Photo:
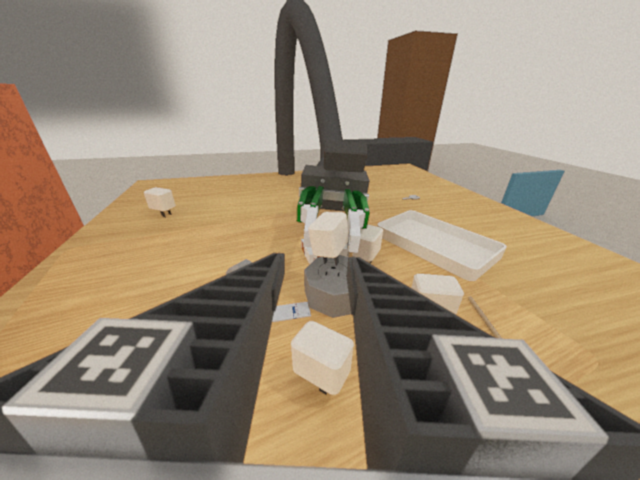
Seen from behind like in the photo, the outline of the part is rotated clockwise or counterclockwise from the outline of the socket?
clockwise

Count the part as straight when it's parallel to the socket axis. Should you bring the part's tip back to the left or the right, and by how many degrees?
The left, 9.3°

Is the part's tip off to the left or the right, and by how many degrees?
The right, 9.3°
